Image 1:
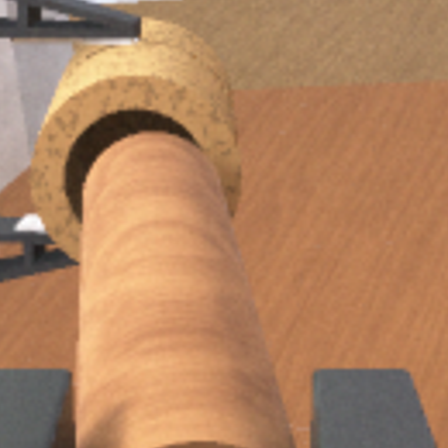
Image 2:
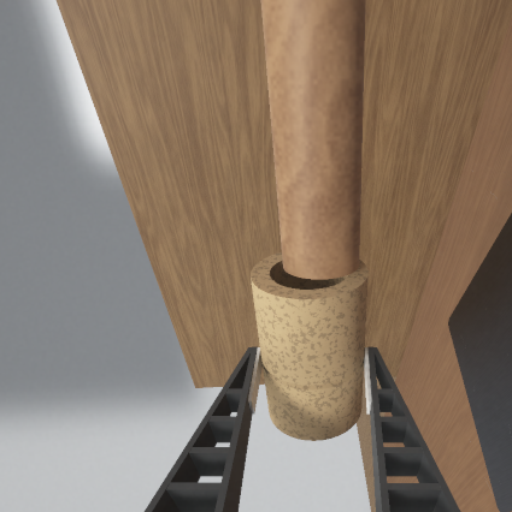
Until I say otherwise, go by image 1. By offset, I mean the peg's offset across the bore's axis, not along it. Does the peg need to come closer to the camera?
Yes.
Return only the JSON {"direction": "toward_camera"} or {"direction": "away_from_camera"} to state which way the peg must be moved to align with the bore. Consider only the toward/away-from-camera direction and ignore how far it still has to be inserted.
{"direction": "toward_camera"}
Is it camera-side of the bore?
No.
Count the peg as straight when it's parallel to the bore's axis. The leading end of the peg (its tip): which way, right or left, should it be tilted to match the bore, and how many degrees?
Right, 3°
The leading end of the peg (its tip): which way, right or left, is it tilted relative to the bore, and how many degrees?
Left, 3°
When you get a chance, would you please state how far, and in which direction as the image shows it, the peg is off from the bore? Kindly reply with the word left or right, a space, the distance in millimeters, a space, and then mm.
right 2.8 mm
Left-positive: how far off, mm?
-2.8 mm
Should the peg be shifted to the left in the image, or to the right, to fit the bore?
It should be shifted to the left.
